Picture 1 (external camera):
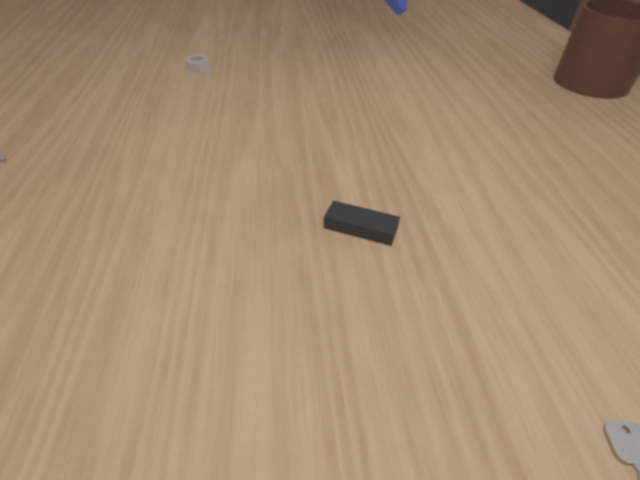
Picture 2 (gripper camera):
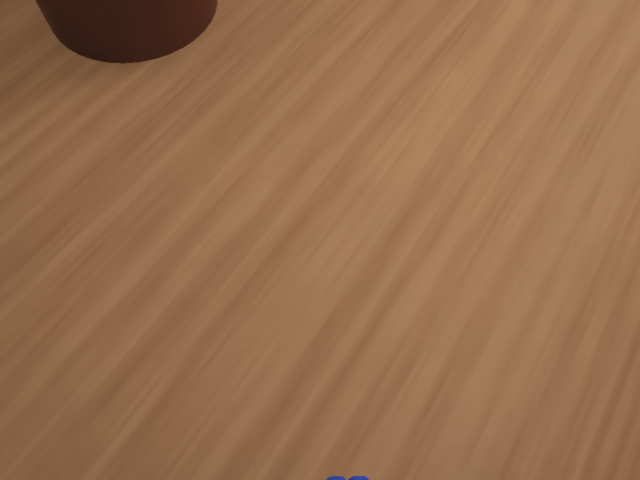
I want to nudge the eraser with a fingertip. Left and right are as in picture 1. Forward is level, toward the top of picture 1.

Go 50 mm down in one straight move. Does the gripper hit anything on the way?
Yes.
